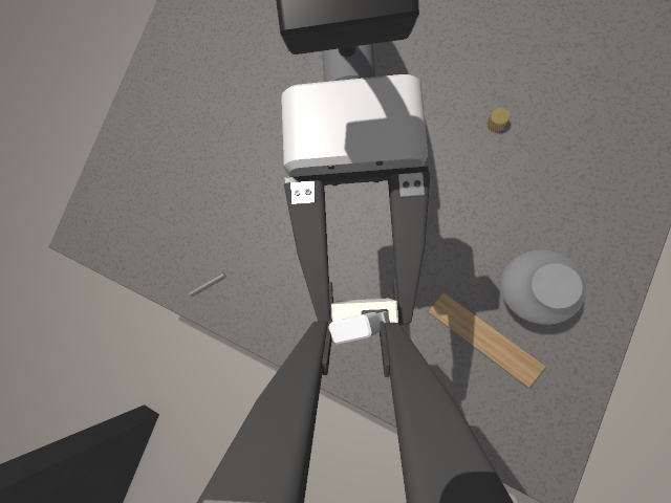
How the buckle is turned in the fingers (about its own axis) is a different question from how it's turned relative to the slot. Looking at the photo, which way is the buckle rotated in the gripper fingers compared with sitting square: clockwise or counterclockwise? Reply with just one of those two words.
counterclockwise

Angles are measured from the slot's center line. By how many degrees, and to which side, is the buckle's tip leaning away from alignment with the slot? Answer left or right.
20 degrees, right

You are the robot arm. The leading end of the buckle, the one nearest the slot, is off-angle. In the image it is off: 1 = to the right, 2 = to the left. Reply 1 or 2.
1

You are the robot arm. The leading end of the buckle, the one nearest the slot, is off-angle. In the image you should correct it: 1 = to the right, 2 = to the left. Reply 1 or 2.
2

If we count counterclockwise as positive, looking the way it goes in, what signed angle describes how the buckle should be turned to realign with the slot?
-11°

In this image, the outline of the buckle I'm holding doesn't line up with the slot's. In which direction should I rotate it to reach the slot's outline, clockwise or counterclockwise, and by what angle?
Clockwise, 11°.
